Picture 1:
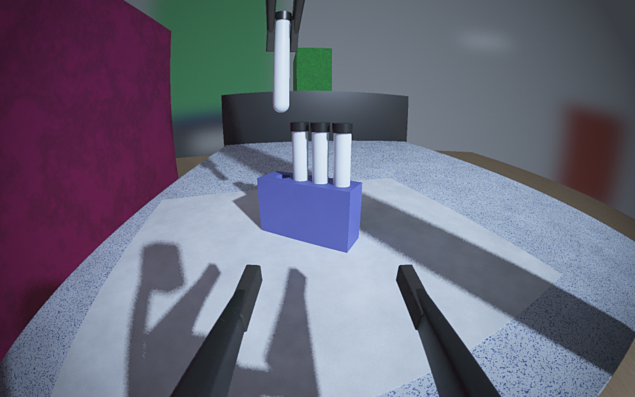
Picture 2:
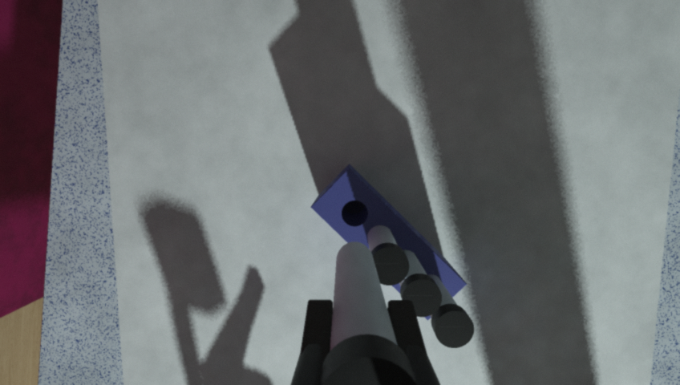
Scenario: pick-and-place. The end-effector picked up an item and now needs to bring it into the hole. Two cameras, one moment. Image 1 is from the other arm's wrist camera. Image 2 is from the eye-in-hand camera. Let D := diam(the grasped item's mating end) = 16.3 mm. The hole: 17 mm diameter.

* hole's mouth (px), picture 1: (282, 176)
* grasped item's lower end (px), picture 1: (281, 112)
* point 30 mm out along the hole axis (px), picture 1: (281, 149)
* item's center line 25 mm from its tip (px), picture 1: (281, 88)
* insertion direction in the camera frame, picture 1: [0.00, 0.94, 0.34]
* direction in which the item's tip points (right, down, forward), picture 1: [-0.01, 0.95, 0.33]
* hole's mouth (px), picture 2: (354, 213)
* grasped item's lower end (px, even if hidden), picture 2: (354, 255)
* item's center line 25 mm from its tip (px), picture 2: (355, 271)
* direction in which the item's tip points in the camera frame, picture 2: [0.01, -0.10, 0.99]
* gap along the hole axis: 69.6 mm
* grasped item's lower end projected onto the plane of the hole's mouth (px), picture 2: (353, 225)
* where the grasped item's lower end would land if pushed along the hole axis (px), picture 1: (283, 178)
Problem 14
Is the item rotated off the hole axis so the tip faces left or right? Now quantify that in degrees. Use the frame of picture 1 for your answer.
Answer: left, 1°
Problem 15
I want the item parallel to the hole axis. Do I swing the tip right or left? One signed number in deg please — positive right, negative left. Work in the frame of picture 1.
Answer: 1
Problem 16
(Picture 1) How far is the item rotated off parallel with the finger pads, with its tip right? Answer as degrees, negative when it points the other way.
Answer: 0
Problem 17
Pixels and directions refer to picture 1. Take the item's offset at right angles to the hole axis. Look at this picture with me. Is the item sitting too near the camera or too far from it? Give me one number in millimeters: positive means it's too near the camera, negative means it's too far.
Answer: +7.8 mm
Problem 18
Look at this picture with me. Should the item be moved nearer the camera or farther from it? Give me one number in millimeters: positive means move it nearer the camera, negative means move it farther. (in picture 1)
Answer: -7.8 mm
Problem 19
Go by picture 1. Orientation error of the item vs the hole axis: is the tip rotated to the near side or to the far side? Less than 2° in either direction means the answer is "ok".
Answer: ok
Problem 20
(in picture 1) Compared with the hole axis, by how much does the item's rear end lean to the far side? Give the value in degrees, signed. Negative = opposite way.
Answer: 1
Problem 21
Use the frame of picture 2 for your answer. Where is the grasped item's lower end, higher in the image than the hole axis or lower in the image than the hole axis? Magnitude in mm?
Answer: lower, 7.7 mm
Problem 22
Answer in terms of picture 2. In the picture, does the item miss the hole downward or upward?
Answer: It misses downward in the picture.
